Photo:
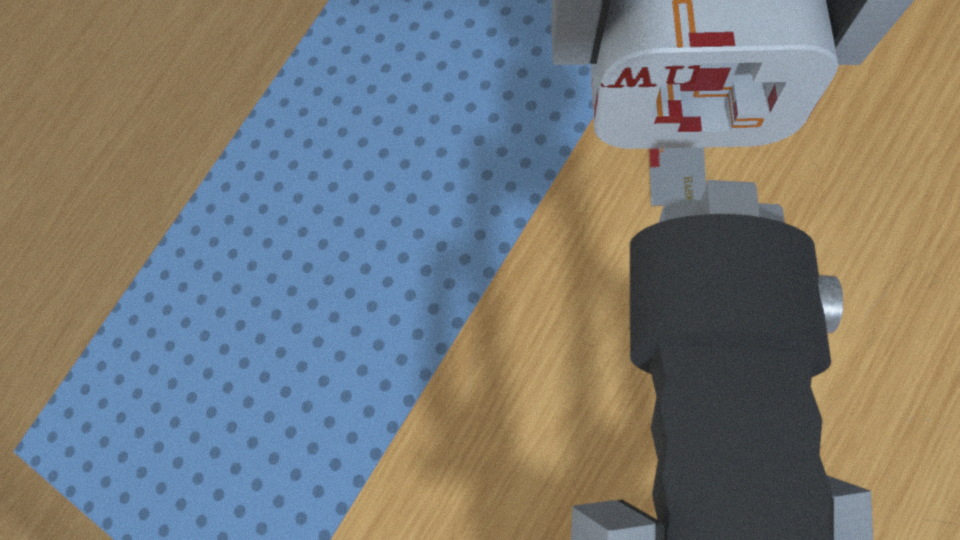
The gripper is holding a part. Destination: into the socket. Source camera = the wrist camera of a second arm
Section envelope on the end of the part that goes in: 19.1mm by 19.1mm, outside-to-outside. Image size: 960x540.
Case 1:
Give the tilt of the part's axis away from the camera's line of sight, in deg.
56 degrees
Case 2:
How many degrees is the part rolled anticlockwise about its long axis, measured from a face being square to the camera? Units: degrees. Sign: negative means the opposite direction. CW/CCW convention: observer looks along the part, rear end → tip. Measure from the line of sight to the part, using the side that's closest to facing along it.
-15
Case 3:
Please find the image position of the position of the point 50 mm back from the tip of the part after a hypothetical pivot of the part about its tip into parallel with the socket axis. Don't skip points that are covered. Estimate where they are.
(754, 524)
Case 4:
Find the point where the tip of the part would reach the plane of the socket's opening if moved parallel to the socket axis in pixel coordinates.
(704, 96)
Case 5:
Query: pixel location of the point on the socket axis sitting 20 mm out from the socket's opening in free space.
(729, 199)
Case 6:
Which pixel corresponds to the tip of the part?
(717, 213)
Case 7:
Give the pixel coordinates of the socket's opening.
(716, 99)
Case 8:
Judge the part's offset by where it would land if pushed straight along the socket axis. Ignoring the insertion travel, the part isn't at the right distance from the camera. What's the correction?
Move it farther from the camera.
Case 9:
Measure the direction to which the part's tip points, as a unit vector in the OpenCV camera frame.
[0.09, -0.86, 0.50]
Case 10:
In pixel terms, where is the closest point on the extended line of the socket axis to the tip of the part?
(731, 216)
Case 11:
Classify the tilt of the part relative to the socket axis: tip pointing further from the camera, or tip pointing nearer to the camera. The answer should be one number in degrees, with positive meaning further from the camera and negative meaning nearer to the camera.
10
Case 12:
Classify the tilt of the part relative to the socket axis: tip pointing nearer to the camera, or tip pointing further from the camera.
Further
